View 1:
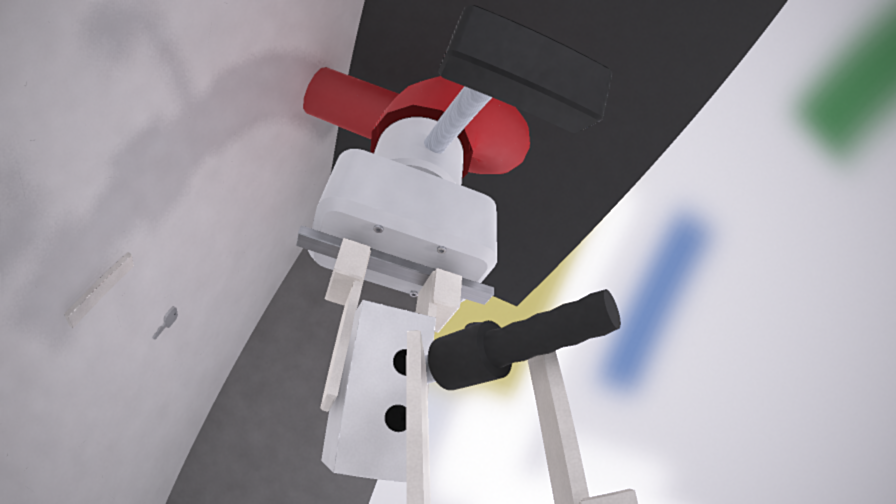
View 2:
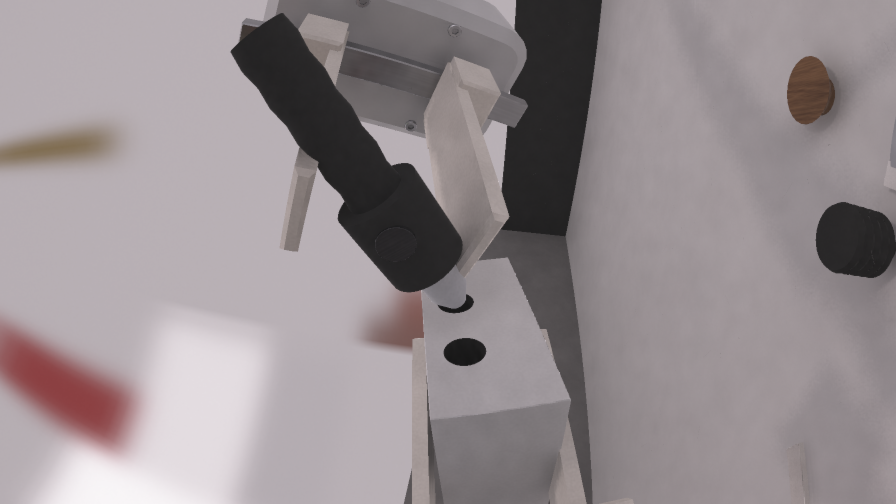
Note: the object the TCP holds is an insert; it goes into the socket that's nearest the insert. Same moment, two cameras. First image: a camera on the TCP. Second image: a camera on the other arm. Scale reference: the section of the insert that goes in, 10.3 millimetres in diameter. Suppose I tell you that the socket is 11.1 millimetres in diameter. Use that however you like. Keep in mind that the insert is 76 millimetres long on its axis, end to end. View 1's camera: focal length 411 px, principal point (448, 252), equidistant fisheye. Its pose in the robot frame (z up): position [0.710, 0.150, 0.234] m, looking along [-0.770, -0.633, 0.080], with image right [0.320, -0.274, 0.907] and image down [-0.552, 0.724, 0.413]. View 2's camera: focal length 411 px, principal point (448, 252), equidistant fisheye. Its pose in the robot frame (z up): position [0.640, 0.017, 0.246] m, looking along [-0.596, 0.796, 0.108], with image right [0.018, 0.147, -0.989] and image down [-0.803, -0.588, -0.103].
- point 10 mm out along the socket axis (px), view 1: (413, 358)
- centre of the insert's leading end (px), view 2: (457, 300)
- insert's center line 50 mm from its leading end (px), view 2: (336, 141)
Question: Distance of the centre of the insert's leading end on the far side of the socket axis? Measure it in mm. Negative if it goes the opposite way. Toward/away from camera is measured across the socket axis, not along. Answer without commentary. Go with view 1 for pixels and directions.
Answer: -2.8
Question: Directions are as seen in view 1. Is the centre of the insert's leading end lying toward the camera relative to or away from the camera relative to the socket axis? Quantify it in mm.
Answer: toward, 2.8 mm
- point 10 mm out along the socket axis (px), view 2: (463, 320)
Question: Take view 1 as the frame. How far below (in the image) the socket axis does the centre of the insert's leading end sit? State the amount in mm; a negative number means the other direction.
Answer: 5.1
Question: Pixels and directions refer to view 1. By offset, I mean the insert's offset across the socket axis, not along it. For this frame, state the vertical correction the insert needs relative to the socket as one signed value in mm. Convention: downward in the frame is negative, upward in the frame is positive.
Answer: +5.1 mm
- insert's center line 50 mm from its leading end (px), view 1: (532, 337)
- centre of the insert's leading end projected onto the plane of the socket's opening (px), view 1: (405, 376)
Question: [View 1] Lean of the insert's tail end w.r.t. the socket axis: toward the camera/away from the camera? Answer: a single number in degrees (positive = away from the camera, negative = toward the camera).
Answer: 26.7
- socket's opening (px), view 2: (464, 351)
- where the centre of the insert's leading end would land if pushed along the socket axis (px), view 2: (459, 337)
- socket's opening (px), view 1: (406, 362)
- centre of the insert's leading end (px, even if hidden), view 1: (415, 372)
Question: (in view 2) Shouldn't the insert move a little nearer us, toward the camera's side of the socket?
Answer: Yes
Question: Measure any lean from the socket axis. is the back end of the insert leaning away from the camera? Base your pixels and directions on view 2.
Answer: no
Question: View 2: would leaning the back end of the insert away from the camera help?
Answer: yes
